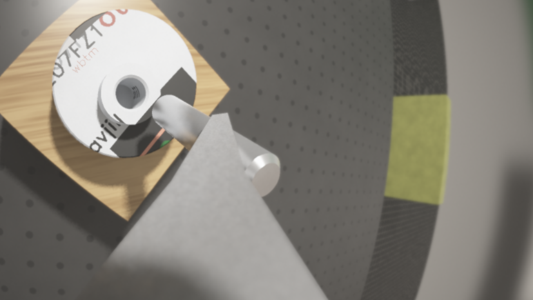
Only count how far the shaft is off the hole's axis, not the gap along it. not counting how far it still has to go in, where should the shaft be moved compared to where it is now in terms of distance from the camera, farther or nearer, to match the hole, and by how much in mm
nearer, 10.7 mm

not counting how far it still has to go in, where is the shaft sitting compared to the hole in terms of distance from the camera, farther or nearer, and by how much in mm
farther, 10.7 mm

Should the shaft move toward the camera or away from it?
toward

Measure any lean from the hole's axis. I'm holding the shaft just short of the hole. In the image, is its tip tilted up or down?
Up

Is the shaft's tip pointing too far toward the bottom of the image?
No

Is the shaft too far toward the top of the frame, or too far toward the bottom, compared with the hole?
Too far toward the bottom

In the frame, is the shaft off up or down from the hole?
down
